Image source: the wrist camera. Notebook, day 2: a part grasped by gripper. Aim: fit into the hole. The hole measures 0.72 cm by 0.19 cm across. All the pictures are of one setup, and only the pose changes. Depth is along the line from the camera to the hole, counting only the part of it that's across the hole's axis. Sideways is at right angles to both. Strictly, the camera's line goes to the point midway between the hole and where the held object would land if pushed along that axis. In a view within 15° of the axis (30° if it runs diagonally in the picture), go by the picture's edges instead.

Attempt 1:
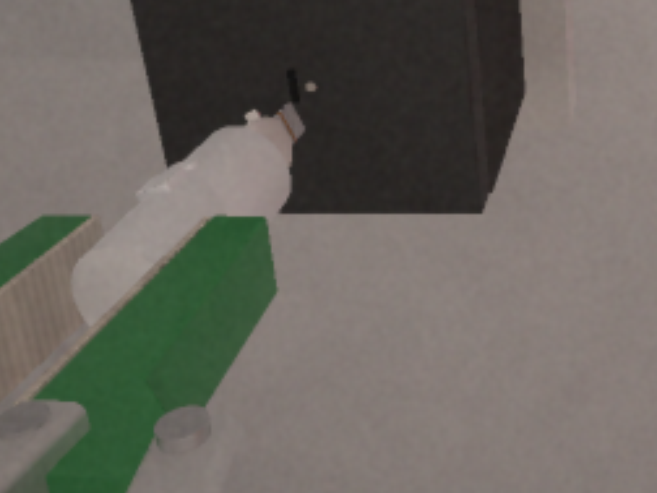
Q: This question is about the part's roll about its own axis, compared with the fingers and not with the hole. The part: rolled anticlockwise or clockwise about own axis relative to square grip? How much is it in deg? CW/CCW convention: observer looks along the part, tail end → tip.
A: 20° anticlockwise
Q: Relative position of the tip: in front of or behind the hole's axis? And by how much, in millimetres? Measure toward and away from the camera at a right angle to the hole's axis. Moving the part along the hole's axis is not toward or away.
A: 2.5 mm behind
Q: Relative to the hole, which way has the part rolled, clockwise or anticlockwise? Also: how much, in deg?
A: 20° anticlockwise

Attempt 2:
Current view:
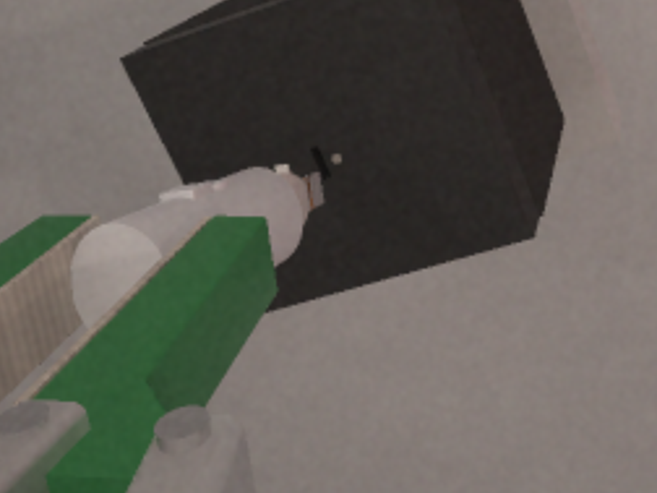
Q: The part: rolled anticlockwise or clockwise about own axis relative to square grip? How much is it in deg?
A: 8° anticlockwise
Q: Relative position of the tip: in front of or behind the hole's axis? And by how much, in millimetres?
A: 2.0 mm behind
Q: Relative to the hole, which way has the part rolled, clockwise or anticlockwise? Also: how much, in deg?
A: 9° clockwise

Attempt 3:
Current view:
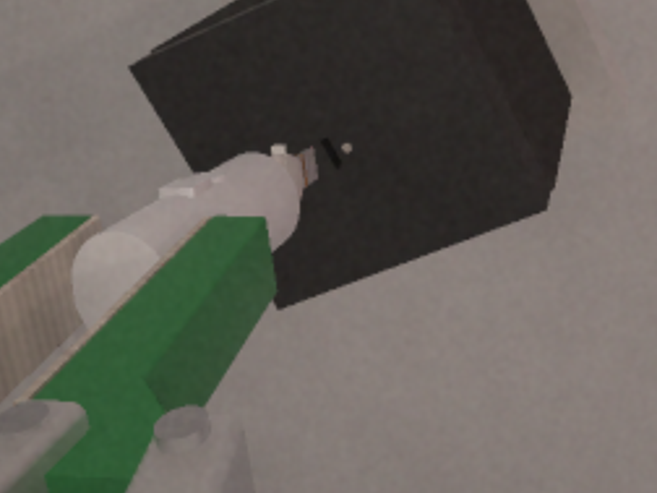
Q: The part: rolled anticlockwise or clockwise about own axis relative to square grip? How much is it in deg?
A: 4° anticlockwise
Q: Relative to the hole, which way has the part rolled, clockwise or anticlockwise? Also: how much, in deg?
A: 18° clockwise

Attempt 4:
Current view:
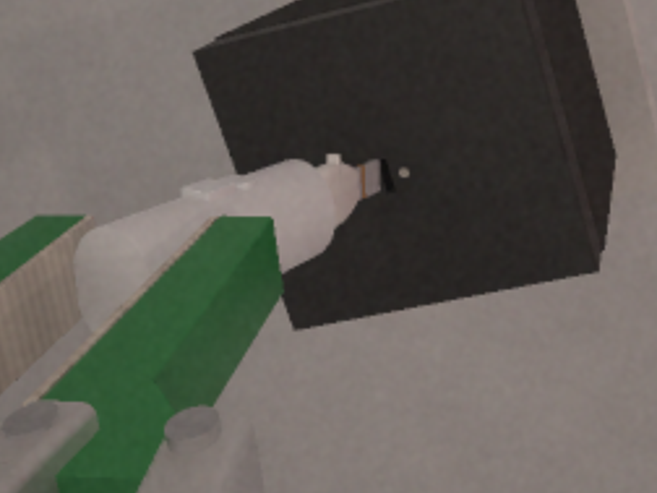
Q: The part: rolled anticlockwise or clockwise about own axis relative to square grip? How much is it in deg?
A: 1° clockwise
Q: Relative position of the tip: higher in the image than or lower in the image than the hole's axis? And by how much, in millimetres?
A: 0.9 mm higher
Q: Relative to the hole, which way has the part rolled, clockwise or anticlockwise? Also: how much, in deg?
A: 13° clockwise

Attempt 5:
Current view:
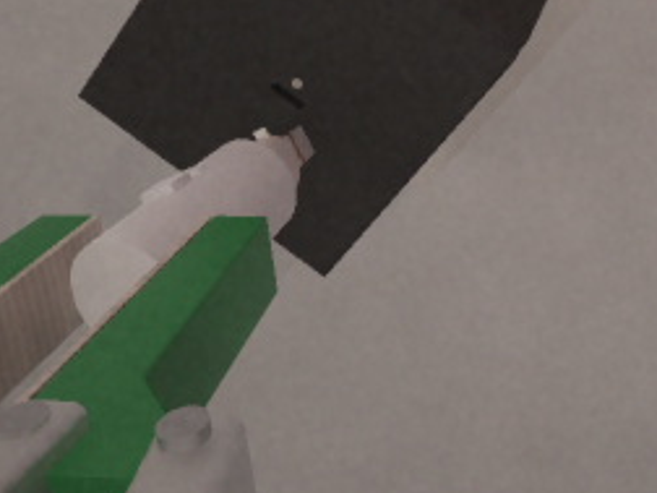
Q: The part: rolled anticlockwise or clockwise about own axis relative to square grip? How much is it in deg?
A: 21° anticlockwise
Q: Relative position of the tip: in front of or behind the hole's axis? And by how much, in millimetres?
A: 4.5 mm behind
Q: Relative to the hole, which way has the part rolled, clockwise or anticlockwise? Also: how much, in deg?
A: 27° clockwise

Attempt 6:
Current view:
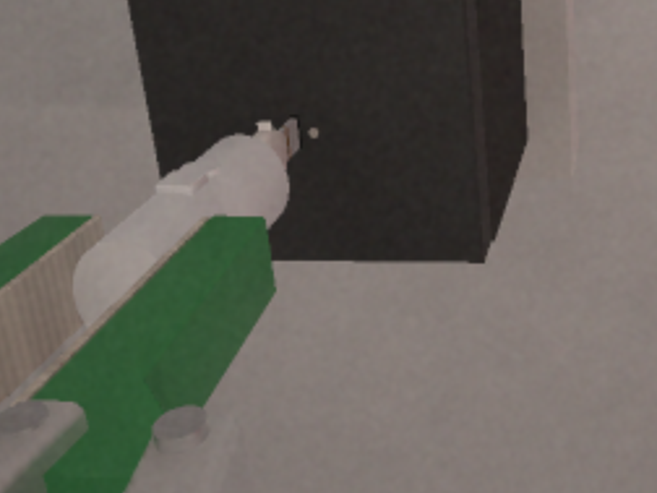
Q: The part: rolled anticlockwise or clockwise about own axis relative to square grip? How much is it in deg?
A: 0°
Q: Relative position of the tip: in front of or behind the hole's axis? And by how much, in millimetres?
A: 0.0 mm
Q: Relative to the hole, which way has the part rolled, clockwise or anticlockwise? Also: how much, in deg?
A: 0°

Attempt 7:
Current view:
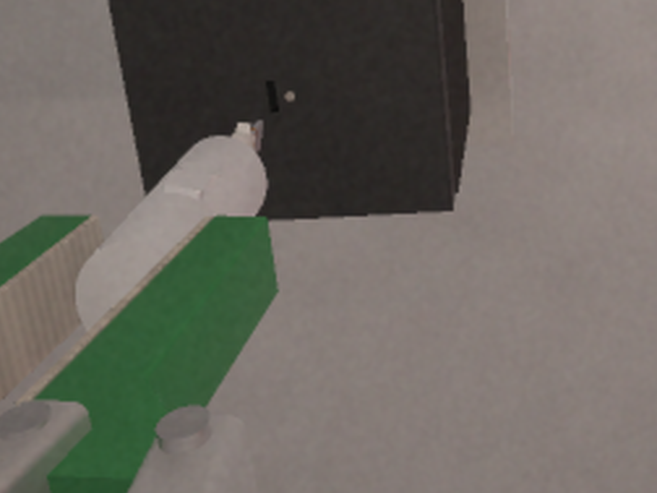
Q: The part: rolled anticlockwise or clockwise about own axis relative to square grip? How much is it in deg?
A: 15° clockwise
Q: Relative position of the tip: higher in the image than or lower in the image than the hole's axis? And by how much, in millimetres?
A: 3.5 mm lower
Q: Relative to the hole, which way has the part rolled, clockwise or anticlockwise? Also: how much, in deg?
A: 15° clockwise

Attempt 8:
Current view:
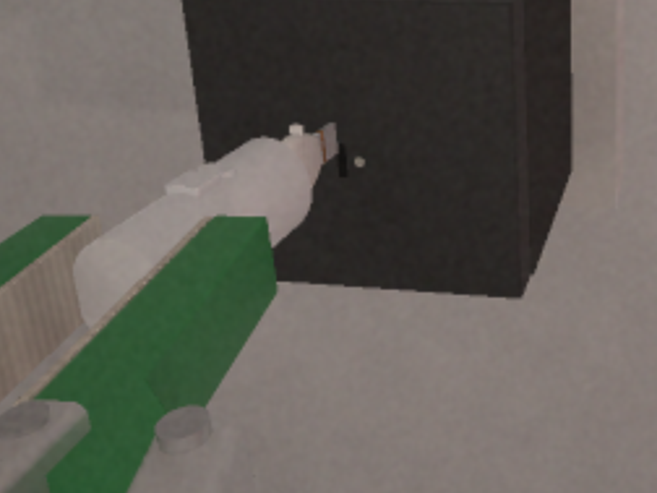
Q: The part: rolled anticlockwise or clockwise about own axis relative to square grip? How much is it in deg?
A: 0°
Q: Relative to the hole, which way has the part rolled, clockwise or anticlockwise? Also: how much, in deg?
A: 1° anticlockwise
